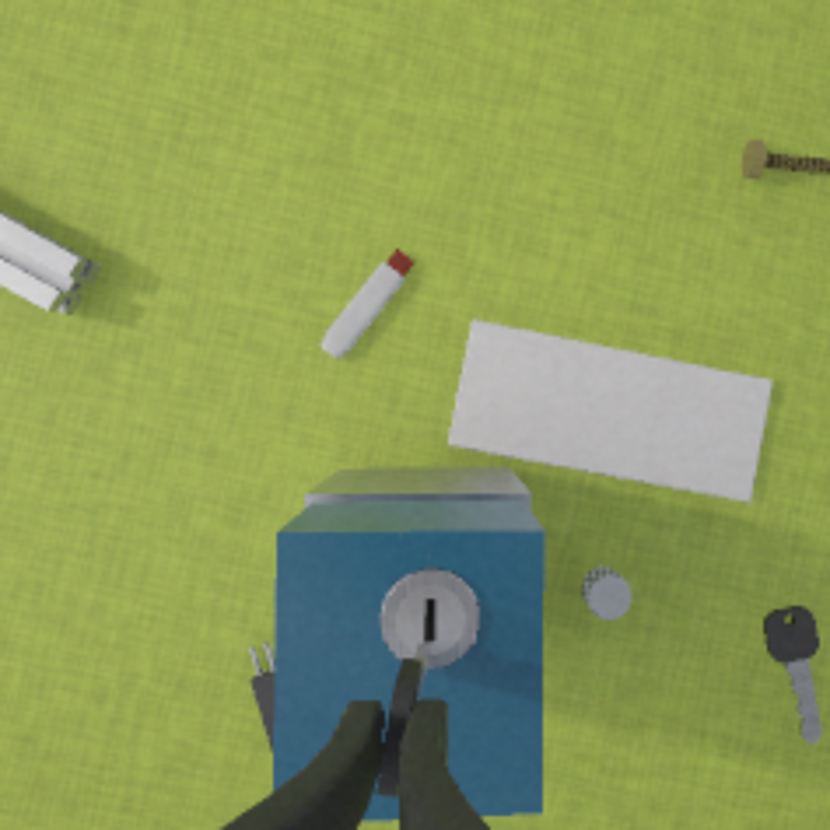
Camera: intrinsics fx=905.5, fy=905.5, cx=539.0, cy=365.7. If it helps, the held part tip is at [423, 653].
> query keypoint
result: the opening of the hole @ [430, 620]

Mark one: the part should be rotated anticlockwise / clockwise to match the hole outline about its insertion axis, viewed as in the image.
anticlockwise
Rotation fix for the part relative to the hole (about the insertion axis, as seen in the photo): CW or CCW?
CCW
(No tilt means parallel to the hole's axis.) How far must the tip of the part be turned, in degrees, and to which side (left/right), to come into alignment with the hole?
4 degrees, left
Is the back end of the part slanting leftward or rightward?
It slants leftward.
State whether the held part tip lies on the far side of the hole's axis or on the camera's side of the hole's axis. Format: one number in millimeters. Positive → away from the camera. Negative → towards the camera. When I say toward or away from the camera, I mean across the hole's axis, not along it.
7
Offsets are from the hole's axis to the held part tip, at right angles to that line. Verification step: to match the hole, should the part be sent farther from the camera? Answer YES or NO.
NO
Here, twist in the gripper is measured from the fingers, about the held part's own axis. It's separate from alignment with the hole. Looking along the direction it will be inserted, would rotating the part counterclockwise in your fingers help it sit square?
Yes
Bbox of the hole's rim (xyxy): [424, 598, 436, 641]
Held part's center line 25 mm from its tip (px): [411, 692]
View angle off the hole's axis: 14 degrees
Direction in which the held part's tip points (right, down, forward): [-0.04, 0.03, 1.00]
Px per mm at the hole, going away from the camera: 4.7
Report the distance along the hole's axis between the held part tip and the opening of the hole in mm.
Unclear when looking along the axis: about 0 to 6 mm. A look from the side would settle it.
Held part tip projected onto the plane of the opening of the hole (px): [423, 653]
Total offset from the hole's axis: 7 mm
